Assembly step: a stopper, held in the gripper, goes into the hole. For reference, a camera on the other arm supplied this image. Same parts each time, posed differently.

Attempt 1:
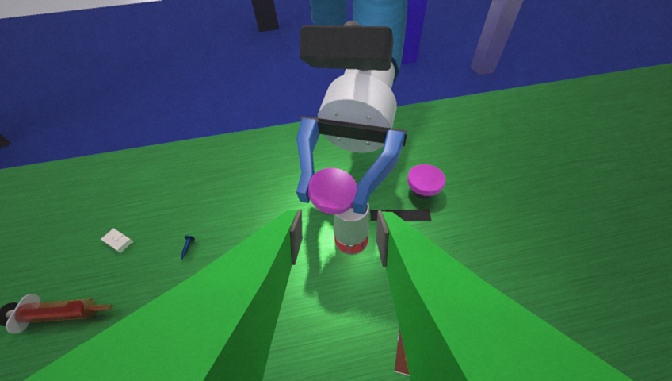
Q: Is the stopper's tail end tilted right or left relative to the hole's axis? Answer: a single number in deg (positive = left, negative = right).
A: -11
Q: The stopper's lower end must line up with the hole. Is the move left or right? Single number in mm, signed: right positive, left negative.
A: 21.2
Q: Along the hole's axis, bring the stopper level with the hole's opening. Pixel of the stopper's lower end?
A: (329, 204)

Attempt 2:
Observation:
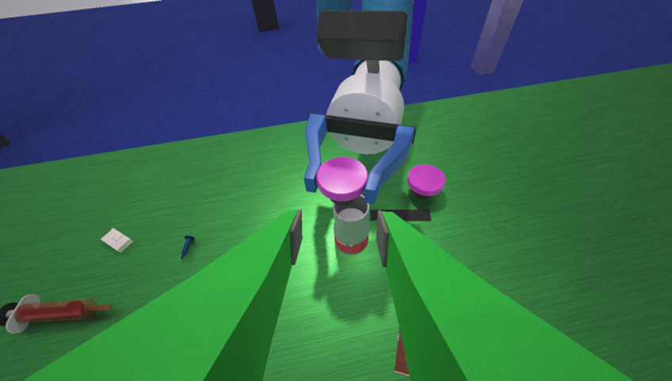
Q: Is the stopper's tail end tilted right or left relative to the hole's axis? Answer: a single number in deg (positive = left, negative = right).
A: 0
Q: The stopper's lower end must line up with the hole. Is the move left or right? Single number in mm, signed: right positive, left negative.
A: 7.6
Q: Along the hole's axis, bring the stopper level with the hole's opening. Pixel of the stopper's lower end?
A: (343, 204)

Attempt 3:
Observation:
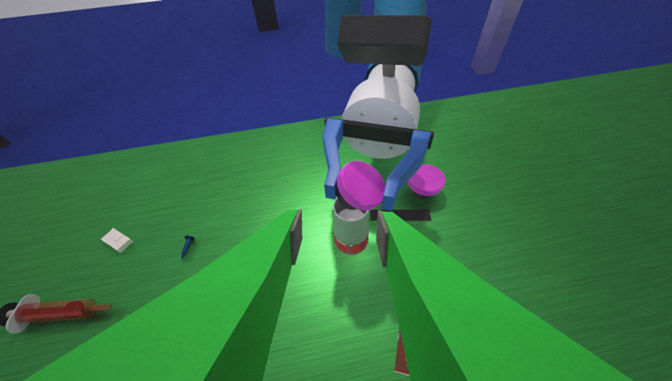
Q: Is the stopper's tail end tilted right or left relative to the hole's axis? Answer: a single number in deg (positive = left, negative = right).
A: -30
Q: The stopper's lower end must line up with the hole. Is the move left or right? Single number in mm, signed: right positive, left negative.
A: 1.4
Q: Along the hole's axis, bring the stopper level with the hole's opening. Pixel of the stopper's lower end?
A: (349, 207)

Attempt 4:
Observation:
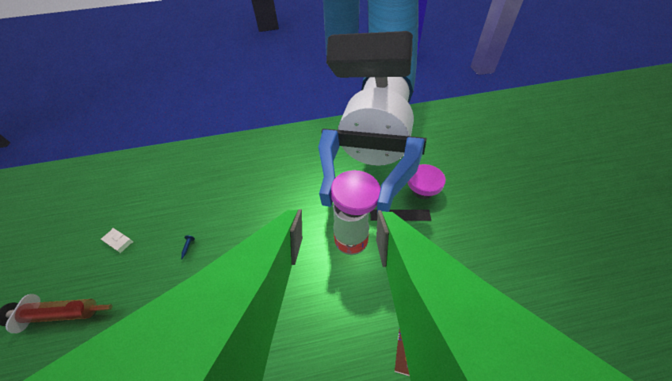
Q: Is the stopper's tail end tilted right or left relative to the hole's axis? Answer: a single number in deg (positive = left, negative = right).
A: -5
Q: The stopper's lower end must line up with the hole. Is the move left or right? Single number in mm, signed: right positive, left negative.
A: -2.5
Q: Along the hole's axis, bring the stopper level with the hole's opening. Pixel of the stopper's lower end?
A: (353, 206)
